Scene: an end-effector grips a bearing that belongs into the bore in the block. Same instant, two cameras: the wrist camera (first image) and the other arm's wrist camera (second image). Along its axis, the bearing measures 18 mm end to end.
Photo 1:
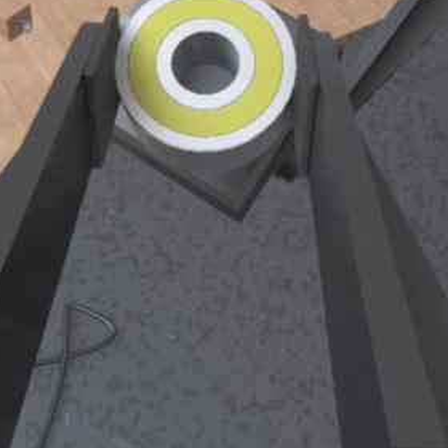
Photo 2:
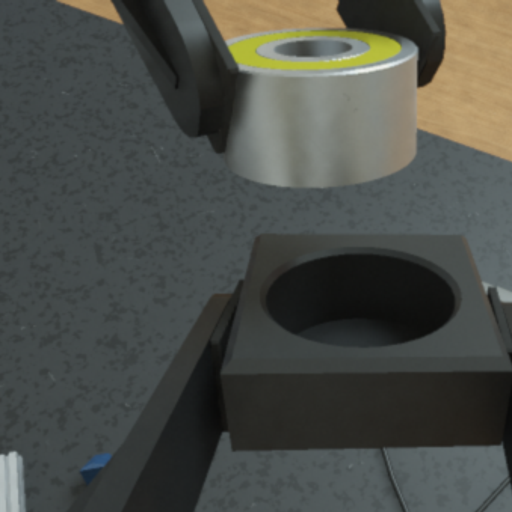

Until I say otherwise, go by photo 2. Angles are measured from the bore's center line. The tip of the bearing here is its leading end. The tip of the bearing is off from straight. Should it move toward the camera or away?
toward
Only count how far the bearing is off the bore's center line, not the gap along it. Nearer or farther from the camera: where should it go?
nearer
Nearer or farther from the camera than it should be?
farther
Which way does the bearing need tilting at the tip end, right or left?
Left
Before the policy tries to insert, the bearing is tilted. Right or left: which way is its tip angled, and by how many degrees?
Right, 3 degrees
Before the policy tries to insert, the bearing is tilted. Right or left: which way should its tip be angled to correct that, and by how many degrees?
Left, 3 degrees
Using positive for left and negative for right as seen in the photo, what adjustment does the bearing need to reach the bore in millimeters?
-8 mm
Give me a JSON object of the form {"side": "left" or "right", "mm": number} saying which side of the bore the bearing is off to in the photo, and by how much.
{"side": "left", "mm": 8}
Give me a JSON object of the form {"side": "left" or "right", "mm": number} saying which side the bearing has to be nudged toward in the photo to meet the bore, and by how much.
{"side": "right", "mm": 8}
